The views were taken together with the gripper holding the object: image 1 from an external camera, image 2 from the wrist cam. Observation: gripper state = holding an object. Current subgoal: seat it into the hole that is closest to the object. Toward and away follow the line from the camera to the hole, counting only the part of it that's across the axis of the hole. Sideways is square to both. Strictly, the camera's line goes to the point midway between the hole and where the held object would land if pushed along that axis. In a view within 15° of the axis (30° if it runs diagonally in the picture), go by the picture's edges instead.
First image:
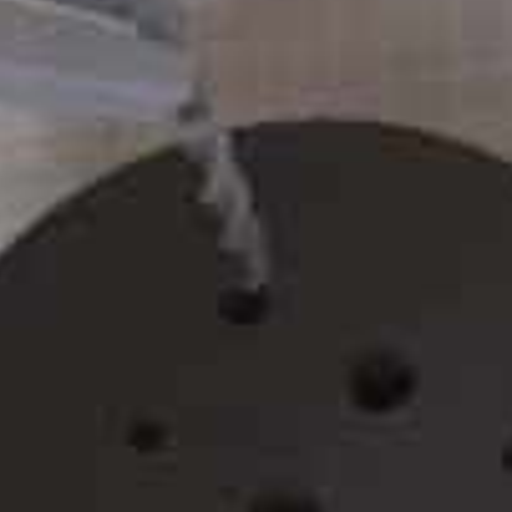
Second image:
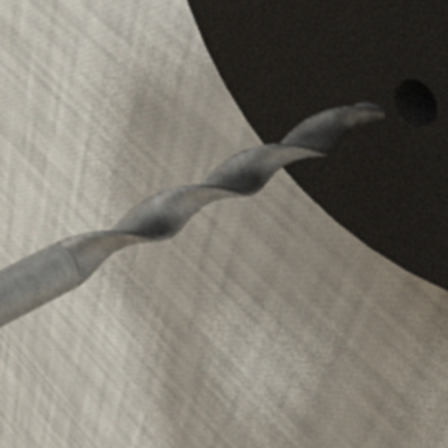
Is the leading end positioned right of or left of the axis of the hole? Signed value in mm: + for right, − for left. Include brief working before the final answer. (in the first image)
Leading end at (257, 276), hole at (243, 303)
Gap along the axis ≈ 3.3 mm
Pushed straight in, it lands at (264, 294)
Its miss has a component of 22.2 px right
Scale that way ≈ 13.8 px/mm
Offset = 22.2 / 13.8 = 1.6 mm
Answer: 1.6

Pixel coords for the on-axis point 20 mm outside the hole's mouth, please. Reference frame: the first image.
(196, 186)

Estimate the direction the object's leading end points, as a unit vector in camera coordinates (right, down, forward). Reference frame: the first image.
[-0.04, 0.50, 0.87]

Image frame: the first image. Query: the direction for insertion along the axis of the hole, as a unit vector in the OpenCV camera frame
[-0.04, 0.50, 0.87]

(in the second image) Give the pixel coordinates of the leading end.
(368, 111)

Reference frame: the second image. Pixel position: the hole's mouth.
(415, 103)

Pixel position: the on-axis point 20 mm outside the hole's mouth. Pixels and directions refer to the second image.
(218, 205)

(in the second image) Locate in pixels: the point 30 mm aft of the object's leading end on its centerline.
(40, 278)

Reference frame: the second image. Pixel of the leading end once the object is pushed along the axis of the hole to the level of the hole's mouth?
(397, 96)

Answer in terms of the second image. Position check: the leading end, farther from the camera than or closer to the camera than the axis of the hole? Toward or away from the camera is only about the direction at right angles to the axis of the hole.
Farther

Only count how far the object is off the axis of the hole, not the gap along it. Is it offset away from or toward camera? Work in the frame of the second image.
Away
